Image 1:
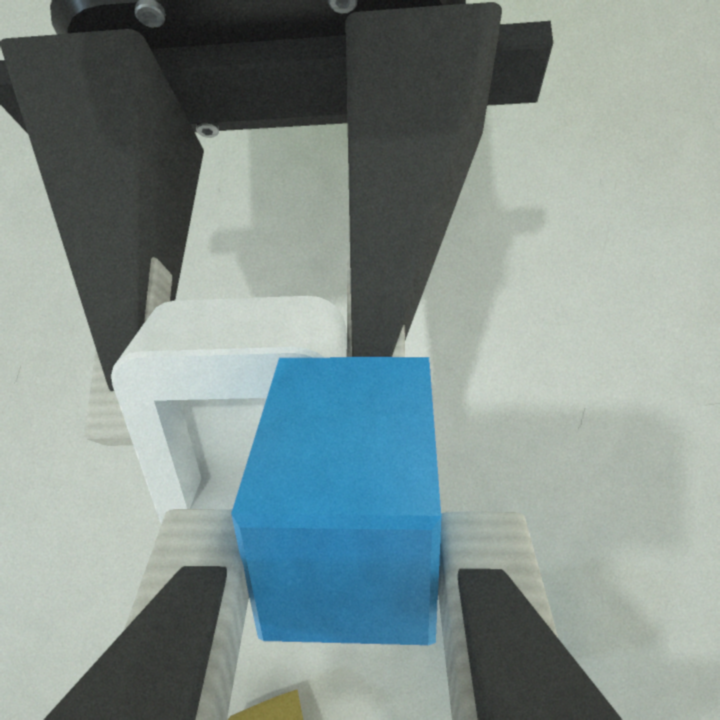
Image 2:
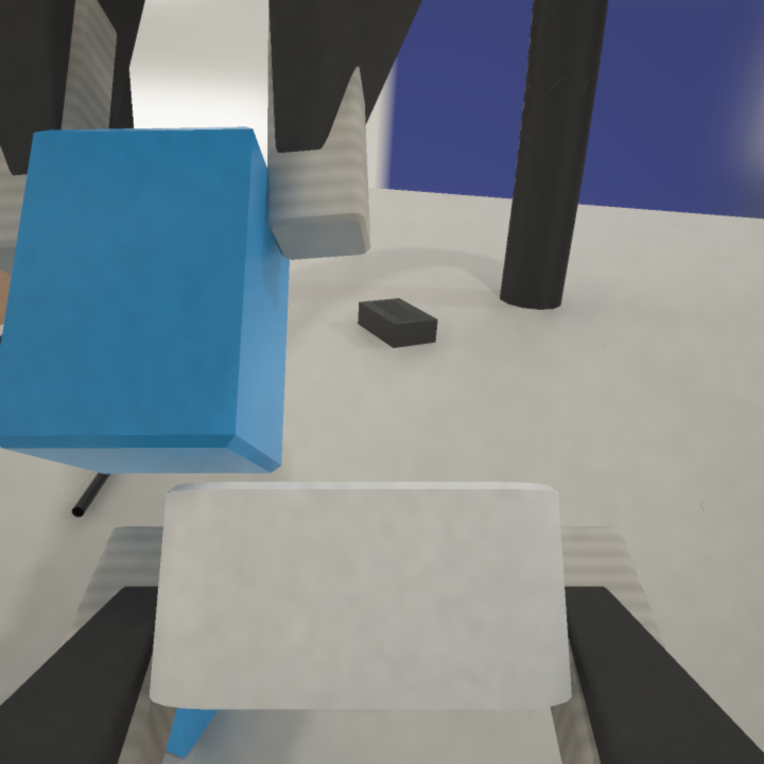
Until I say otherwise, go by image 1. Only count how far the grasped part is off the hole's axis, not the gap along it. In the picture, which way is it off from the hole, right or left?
right
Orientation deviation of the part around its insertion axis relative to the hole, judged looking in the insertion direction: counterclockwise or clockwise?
clockwise
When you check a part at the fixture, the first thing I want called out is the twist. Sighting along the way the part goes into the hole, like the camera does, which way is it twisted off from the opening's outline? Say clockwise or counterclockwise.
clockwise
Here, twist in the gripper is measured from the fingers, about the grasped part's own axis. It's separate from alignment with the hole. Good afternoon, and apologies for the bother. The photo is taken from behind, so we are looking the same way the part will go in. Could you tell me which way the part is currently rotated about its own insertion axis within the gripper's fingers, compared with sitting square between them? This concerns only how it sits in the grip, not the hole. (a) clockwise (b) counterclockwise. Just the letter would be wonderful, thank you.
b
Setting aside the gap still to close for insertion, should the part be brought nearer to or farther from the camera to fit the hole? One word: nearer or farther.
farther
